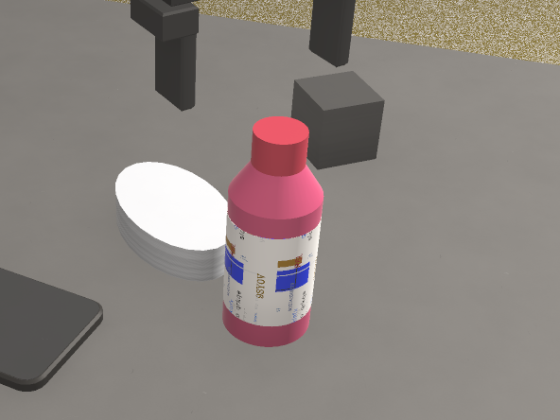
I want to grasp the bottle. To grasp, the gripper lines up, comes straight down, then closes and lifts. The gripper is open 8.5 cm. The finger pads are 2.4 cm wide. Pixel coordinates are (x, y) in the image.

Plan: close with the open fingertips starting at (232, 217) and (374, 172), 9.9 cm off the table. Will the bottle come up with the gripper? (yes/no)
no
